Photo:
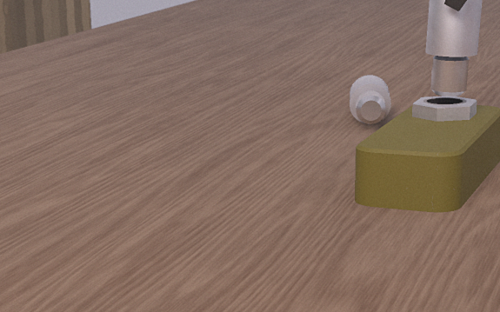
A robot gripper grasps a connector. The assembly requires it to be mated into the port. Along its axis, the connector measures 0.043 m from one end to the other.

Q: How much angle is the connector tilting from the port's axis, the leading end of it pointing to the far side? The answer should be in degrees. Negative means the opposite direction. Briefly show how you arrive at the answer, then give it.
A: If it were straight, the connector would be seen about 80° from end-on
It's seen about 80° from end-on
Its top leans 80 - 80 = 0°
Answer: 0

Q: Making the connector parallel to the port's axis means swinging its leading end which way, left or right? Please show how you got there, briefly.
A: Leading end at x=447, y=94
20 mm back along its center line: x=452, y=34
If it were straight, that would be at x=450, y=34
The difference has a component of 2.3 px right
At about 3.1 px/mm, that's 2.3 / 3.1 = 0.7 mm
Its top leans asin(0.7 / 20) = 2° that way, so its leading end points left
Answer: right

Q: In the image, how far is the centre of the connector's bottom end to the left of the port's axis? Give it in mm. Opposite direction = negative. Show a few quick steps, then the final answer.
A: Leading end at x=447, y=94, port at x=444, y=101
Gap along the axis ≈ 3.1 mm
Pushed straight in, it lands at x=447, y=103
Its miss has a component of 2.9 px right
Scale that way ≈ 3.02 px/mm
Offset = 2.9 / 3.02 = 1.0 mm
Answer: -1.0
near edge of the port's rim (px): x=444, y=104
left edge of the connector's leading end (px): x=435, y=93
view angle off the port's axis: 79°
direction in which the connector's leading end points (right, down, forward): [0.01, 0.95, 0.32]
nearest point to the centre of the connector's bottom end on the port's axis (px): x=445, y=92
